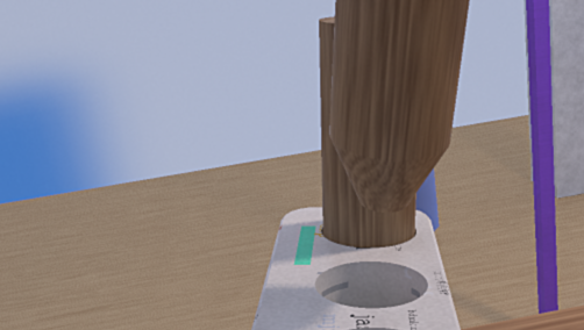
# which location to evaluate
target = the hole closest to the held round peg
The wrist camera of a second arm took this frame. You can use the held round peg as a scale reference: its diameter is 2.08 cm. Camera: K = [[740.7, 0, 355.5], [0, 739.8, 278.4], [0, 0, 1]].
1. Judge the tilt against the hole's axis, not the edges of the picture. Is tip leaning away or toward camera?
away

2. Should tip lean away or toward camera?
toward

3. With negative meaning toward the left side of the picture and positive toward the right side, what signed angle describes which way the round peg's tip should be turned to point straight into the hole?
+4°

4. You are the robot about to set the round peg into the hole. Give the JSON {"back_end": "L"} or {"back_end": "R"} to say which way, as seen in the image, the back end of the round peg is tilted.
{"back_end": "R"}

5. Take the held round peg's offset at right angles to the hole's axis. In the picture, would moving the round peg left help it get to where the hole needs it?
Yes
